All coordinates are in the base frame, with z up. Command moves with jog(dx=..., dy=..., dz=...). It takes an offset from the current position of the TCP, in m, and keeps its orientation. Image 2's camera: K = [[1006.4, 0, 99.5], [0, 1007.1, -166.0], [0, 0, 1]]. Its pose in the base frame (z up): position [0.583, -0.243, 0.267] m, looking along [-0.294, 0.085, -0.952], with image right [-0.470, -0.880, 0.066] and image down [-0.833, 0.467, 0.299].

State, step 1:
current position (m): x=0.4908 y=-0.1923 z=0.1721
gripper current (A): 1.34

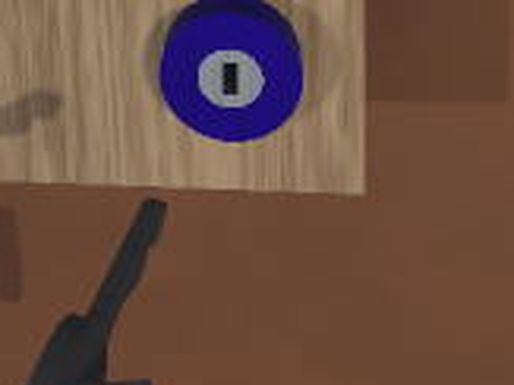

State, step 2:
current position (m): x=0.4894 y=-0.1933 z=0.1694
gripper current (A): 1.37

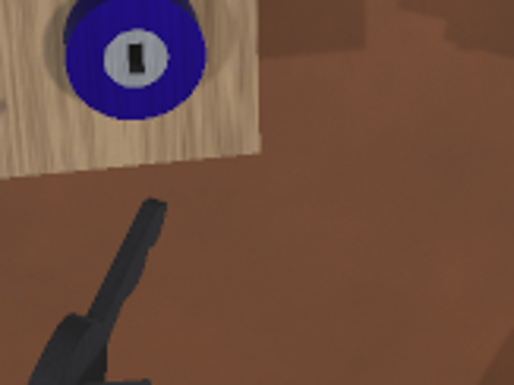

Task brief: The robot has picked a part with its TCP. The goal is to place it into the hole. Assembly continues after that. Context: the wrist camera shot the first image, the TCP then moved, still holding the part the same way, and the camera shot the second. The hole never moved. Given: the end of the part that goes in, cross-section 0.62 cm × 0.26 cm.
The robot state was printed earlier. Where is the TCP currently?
x=0.4894 y=-0.1933 z=0.1694

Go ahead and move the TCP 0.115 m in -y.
jog(dx=0.0000, dy=-0.1150, dz=0.0000)

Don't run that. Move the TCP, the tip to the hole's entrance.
jog(dx=0.0000, dy=-0.0010, dz=-0.0417)
